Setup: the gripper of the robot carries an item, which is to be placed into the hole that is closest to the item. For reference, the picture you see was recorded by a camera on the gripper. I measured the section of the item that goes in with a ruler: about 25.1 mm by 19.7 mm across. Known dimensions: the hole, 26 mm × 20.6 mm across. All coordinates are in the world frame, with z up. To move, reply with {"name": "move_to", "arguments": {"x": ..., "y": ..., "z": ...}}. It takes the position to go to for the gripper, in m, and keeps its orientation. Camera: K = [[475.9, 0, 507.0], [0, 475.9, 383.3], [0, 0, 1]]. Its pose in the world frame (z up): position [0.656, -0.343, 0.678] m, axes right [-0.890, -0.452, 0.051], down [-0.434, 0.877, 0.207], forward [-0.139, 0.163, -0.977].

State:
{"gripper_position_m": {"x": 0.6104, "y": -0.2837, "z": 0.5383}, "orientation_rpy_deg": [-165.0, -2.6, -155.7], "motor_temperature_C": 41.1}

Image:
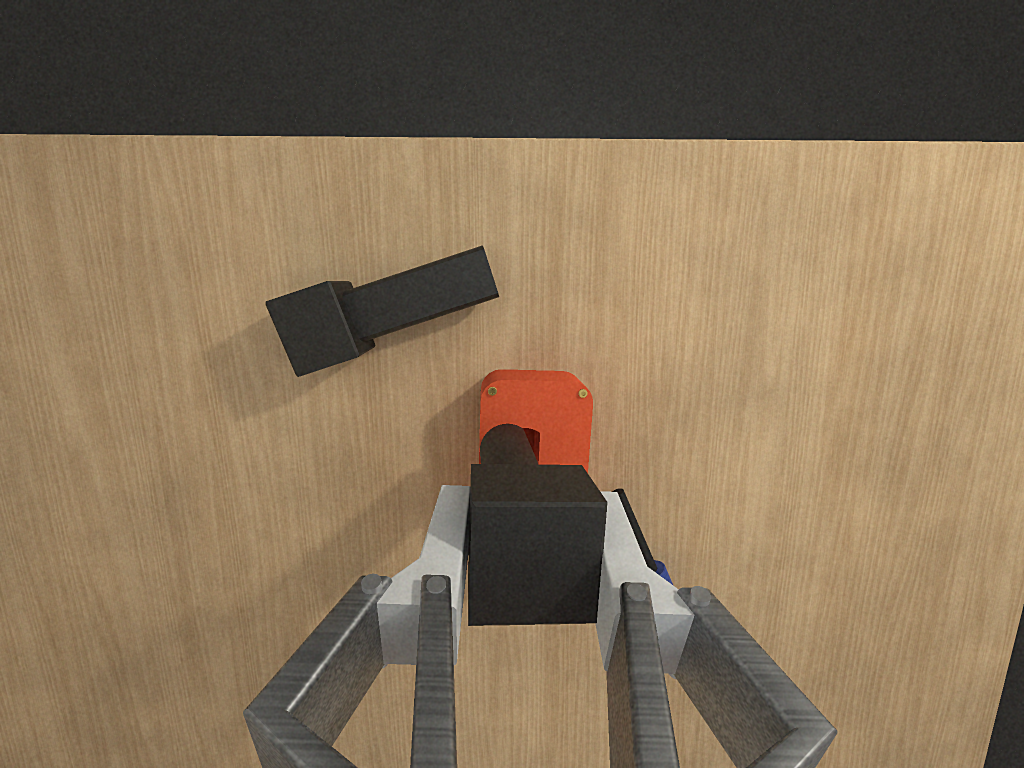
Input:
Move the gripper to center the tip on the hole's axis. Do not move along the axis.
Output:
{"name": "move_to", "arguments": {"x": 0.5998, "y": -0.2823, "z": 0.5383}}
